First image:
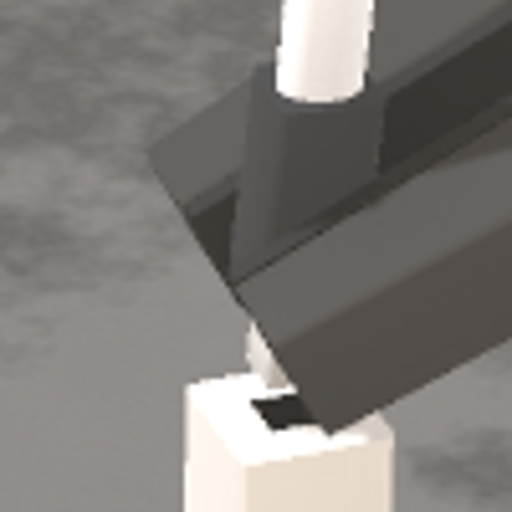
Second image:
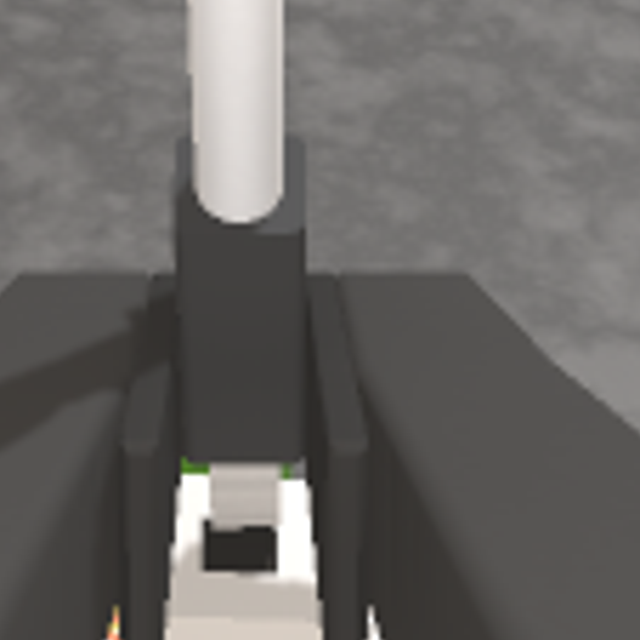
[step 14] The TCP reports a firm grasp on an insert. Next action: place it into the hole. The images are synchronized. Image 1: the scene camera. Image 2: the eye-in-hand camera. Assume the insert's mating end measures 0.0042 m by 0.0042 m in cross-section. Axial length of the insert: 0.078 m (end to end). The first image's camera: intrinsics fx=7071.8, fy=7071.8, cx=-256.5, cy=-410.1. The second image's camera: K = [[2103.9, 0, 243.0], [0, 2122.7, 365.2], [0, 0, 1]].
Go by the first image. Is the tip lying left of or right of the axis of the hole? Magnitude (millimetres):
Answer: 0.5 mm left
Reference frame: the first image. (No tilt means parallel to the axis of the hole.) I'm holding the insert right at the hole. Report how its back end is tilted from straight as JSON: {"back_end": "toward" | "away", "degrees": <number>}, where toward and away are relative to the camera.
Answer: {"back_end": "toward", "degrees": 3}
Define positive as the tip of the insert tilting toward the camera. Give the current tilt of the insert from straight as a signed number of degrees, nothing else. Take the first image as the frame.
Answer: -3
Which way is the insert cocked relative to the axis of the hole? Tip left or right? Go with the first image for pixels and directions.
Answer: left
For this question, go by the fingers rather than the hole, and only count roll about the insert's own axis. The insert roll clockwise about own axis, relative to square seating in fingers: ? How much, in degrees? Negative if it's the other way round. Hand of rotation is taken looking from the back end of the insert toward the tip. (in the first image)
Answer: 0
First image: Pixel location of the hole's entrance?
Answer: (289, 411)
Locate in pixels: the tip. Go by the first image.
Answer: (283, 372)
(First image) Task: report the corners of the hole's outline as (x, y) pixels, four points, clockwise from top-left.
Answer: (249, 401), (305, 391), (328, 420), (272, 431)
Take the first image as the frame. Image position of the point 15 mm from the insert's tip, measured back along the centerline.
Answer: (304, 200)
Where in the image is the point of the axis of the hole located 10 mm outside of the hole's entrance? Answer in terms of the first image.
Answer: (291, 293)
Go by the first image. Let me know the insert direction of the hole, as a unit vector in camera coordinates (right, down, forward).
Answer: [0.02, 0.91, 0.41]
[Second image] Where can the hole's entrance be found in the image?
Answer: (239, 545)
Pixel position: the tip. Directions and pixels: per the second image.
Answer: (246, 502)
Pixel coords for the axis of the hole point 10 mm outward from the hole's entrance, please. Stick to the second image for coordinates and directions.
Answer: (251, 424)
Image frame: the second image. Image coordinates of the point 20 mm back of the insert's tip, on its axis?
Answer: (241, 252)
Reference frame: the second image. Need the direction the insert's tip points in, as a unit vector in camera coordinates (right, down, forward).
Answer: [0.02, 0.72, 0.70]
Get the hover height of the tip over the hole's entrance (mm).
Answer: 3.3
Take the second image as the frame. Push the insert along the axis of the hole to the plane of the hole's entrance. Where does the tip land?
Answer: (242, 540)
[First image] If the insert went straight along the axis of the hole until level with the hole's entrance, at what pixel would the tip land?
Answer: (282, 410)
